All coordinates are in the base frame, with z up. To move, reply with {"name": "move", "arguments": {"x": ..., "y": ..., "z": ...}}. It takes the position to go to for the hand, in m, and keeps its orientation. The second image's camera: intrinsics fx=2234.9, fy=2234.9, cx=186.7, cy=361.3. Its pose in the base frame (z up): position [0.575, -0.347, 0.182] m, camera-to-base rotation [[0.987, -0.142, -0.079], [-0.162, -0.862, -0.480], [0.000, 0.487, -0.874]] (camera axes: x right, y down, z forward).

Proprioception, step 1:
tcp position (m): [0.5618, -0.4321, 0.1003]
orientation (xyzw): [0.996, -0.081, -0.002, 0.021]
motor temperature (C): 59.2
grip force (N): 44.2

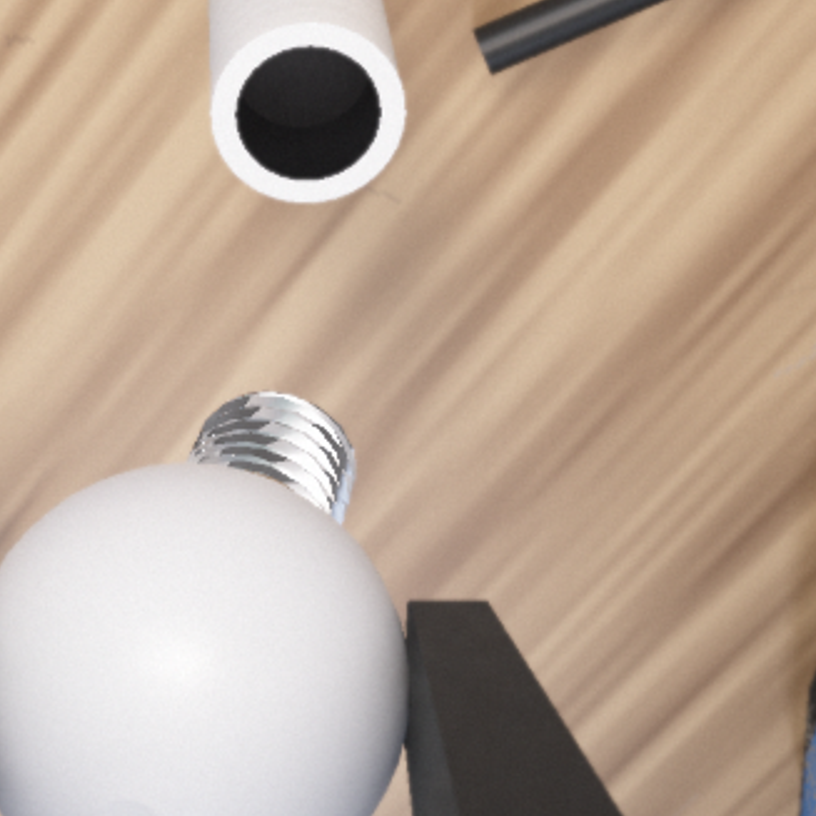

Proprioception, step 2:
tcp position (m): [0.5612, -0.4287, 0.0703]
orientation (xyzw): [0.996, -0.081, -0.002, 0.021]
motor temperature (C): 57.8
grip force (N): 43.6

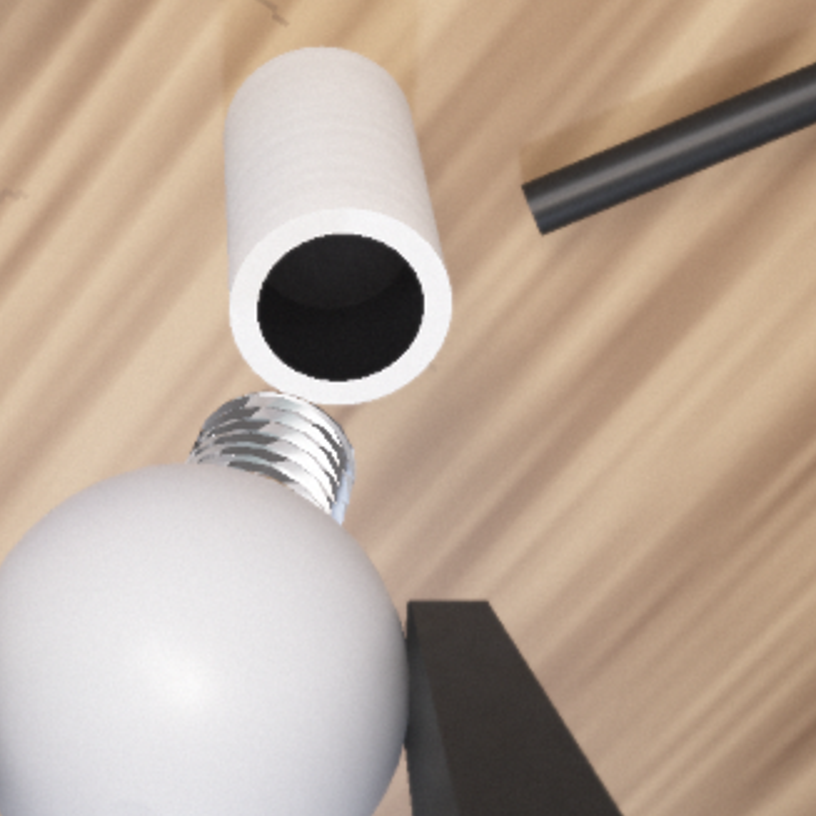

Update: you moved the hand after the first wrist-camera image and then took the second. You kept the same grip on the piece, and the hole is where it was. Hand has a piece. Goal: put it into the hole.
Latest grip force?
43.6 N
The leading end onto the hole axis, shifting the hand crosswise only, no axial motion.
{"name": "move", "arguments": {"x": 0.5672, "y": -0.4241, "z": 0.0703}}
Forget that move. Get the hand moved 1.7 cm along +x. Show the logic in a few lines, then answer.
Now at [0.5612, -0.4287, 0.0703]
Move by [0.0170, 0.0000, 0.0000]
x: 0.5612 + 0.0170 = 0.5782
y: -0.4287 + 0.0000 = -0.4287
z: 0.0703 + 0.0000 = 0.0703
Answer: {"name": "move", "arguments": {"x": 0.5782, "y": -0.4287, "z": 0.0703}}
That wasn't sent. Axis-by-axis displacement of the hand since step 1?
[-0.0006, 0.0034, -0.0300]
